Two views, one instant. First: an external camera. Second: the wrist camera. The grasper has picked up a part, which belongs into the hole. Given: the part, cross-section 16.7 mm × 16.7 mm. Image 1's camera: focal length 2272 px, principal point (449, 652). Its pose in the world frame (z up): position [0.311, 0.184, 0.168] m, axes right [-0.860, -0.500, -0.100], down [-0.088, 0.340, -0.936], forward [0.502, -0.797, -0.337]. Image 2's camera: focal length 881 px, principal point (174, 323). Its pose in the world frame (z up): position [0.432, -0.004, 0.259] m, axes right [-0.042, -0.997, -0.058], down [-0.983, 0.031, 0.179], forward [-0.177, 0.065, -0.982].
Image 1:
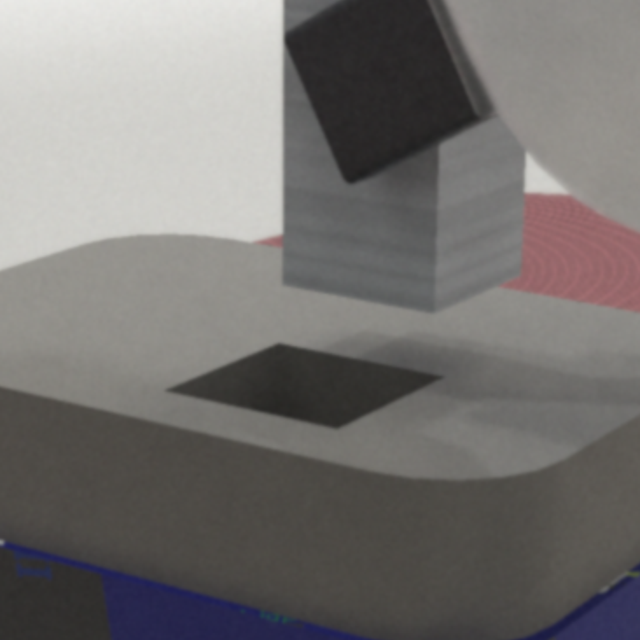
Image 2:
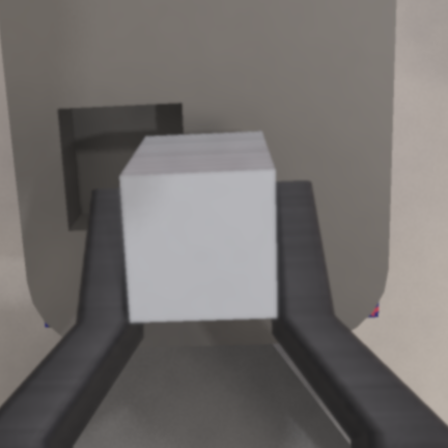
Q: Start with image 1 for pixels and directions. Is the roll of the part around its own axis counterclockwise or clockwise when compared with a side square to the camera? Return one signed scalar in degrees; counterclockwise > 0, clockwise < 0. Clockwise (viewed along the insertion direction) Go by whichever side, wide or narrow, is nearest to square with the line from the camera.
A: -30.7
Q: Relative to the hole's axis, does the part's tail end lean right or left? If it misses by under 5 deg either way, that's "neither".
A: neither
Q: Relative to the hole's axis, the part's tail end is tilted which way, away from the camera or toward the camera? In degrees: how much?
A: 0.0 deg
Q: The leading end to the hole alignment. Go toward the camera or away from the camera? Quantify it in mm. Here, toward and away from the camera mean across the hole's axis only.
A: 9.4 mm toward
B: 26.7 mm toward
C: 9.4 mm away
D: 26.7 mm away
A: A
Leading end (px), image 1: (403, 280)
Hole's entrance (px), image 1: (306, 383)
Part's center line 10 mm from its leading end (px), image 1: (405, 177)
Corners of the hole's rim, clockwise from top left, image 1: (162, 390), (278, 342), (445, 376), (337, 429)
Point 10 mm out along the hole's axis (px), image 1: (307, 279)
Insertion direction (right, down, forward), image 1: [-0.03, 0.91, 0.41]
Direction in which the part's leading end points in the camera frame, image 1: [-0.03, 0.91, 0.41]
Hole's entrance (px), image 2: (123, 168)
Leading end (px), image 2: (205, 191)
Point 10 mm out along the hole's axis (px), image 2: (116, 179)
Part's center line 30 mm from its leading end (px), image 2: (201, 239)
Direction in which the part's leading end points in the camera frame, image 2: [0.05, -0.33, 0.94]
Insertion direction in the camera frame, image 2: [0.05, -0.33, 0.94]
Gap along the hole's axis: 7.5 mm
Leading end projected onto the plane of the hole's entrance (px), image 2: (206, 182)
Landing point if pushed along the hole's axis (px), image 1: (401, 356)
